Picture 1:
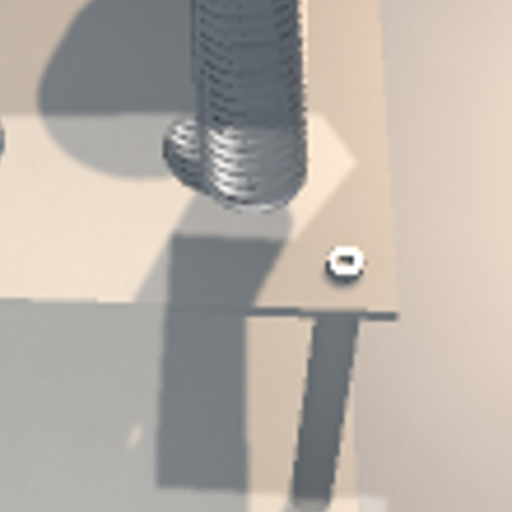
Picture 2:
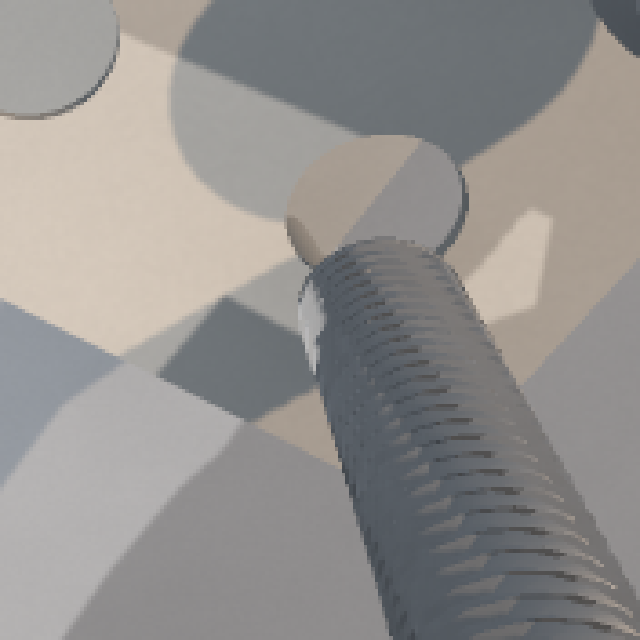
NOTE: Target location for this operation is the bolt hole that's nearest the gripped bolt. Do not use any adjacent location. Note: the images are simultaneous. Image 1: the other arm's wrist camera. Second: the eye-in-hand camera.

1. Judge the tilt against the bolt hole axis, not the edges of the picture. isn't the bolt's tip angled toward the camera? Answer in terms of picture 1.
no

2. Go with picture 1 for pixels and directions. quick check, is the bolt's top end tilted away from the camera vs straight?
no

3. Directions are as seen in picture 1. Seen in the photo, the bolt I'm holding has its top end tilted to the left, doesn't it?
Yes

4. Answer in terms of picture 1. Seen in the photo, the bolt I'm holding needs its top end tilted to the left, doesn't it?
No

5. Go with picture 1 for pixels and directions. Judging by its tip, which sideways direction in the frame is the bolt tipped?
Right

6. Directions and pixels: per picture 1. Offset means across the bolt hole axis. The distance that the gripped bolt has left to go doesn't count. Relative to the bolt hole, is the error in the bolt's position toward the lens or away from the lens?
Toward the lens

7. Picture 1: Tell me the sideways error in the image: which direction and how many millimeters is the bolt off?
Right, 3.8 mm

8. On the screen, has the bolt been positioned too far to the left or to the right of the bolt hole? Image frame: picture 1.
It has been positioned too far to the right.
